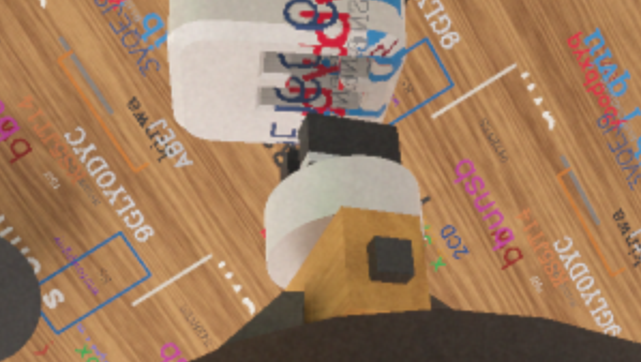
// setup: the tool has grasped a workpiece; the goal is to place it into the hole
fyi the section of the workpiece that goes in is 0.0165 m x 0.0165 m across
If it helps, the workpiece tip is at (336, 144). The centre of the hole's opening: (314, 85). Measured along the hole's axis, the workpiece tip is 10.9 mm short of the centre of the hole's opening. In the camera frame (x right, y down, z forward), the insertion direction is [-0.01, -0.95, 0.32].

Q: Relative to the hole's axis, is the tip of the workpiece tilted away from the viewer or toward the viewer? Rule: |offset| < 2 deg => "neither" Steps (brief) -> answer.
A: If it were straight, the workpiece would be seen about 63° from end-on
It's seen about 56° from end-on
Its rear end leans 63 - 56 = 7° toward the viewer, so its tip points away from the viewer
Answer: Away

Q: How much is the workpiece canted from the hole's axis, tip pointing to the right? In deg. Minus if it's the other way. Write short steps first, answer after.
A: Tip at (336, 144)
30 mm back along its center line: (348, 296)
If it were straight, that would be at (338, 305)
The difference has a component of 9.3 px to the right
At about 6.03 px/mm, that's 9.3 / 6.03 = 1.5 mm
Its rear end leans asin(1.5 / 30) = 3° that way, so its tip points to the left
Answer: -3

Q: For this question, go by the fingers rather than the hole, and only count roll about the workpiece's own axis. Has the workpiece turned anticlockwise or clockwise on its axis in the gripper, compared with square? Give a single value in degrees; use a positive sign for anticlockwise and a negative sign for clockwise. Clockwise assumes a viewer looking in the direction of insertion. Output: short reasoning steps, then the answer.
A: Across its tip, its midline runs from (294, 137) to (377, 150)
Square in the fingers, that would run from (292, 145) to (380, 142)
So it's rolled about 18° clockwise
Answer: -18

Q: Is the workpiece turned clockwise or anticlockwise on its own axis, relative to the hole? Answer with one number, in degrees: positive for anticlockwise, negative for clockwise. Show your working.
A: Across its tip, its midline runs from (294, 137) to (377, 150)
Matched to the hole, that would run from (292, 143) to (380, 144)
So it's rolled about 12° clockwise
Answer: -12

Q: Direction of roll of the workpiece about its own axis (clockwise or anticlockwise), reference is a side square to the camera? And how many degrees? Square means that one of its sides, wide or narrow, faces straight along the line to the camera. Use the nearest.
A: Clockwise, 22 deg

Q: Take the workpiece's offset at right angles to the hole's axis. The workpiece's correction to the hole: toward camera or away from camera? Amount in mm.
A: Toward camera, 1.7 mm.

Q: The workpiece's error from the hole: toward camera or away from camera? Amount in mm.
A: Away from camera, 1.7 mm.
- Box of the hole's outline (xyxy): [260, 54, 372, 113]
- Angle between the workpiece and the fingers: 48 deg
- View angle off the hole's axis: 60 deg
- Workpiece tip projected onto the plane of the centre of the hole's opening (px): (335, 90)
